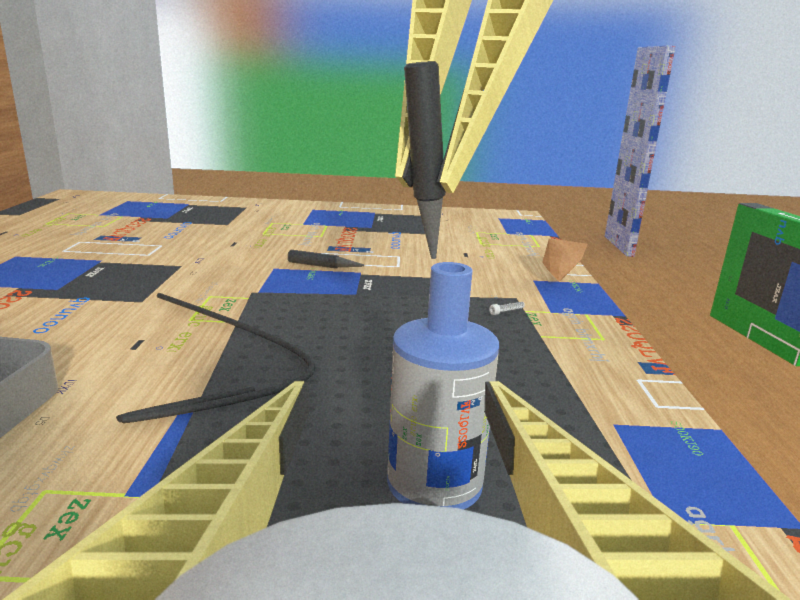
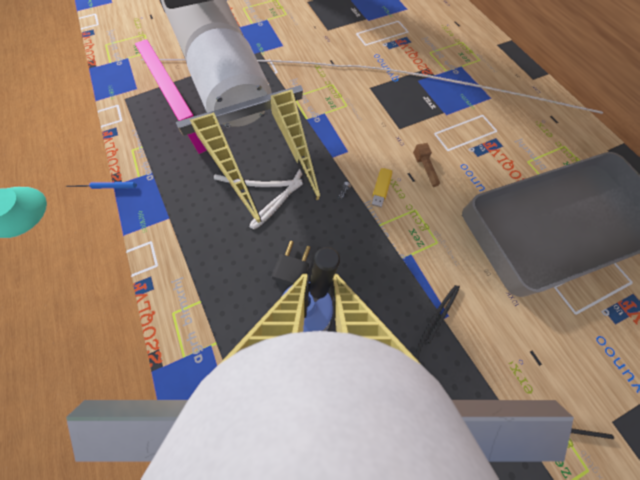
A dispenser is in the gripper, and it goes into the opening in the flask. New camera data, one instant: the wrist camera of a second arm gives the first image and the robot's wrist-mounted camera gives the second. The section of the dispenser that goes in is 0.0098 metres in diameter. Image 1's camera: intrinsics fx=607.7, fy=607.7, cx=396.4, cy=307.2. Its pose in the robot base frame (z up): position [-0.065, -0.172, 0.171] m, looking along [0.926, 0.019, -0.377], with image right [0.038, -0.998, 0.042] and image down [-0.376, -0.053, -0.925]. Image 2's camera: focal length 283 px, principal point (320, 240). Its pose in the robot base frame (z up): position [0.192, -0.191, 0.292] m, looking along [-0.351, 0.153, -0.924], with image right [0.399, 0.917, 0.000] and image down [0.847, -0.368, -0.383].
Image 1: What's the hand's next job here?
Tilt the dispenser's back end 7 degrees right and 3 degrees away from the camera, pivoting on its lower end. Move the dispenser 7.2 mm right and 3.0 mm toward the camera. Then guide it straight in.
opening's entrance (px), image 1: (451, 268)
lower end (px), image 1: (433, 258)
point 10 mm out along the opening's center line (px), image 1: (453, 242)
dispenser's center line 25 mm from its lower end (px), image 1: (429, 194)
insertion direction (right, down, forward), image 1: [-0.04, 0.93, 0.38]
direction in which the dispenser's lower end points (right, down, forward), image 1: [0.09, 0.91, 0.41]
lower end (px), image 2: (315, 300)
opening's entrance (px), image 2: (303, 300)
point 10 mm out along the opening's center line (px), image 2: (302, 298)
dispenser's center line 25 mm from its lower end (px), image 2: (318, 289)
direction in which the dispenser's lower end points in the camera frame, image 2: [-0.10, 0.47, 0.88]
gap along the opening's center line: 2.5 mm
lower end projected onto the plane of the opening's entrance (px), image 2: (315, 301)
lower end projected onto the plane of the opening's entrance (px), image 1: (433, 264)

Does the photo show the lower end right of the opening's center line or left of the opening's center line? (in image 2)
right

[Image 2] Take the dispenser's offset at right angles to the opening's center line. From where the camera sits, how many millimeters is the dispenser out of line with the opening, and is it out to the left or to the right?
7.8 mm, to the right

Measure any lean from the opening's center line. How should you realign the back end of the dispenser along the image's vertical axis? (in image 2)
Tilt it down

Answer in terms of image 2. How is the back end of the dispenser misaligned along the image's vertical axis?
Tilted up
